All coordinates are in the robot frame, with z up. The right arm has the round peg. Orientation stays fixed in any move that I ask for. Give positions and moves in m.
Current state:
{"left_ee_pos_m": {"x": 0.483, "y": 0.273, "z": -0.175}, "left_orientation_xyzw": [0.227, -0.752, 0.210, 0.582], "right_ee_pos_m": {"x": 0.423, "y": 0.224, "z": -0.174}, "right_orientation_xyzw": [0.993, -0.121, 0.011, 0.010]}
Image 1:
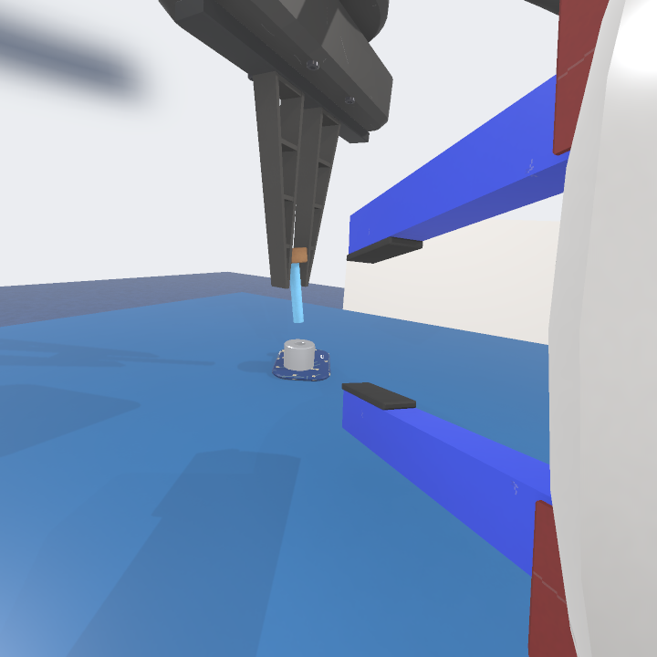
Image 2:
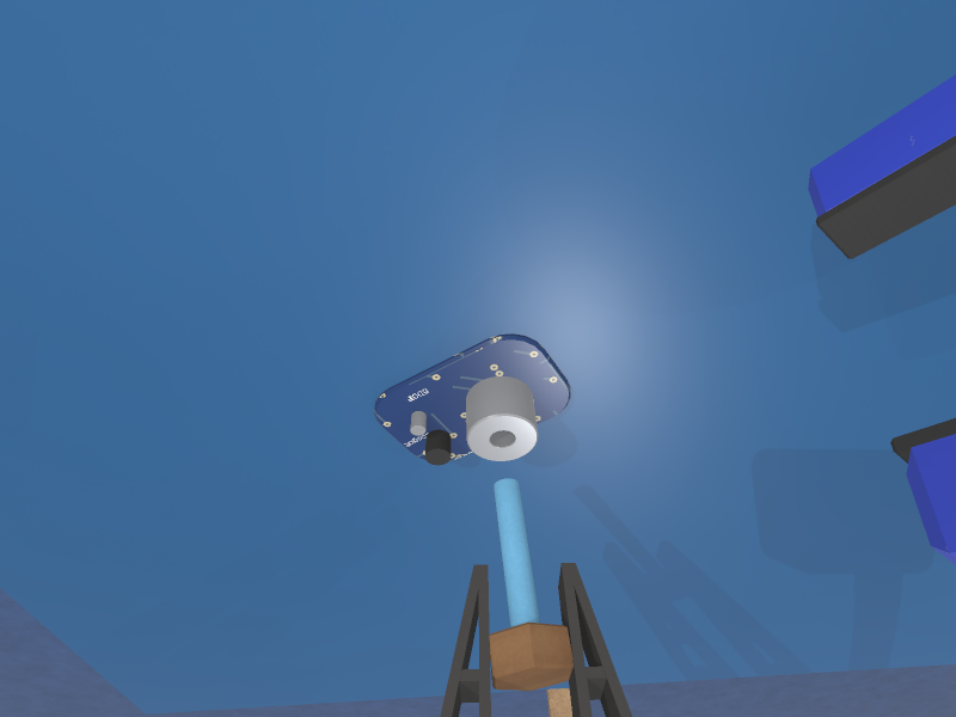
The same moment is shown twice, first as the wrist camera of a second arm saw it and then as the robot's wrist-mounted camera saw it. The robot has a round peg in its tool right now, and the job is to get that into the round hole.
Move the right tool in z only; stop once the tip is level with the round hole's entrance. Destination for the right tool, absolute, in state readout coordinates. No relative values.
{"x": 0.423, "y": 0.224, "z": -0.186}

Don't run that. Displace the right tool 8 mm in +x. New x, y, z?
{"x": 0.431, "y": 0.224, "z": -0.174}

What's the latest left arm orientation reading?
[0.227, -0.752, 0.210, 0.582]
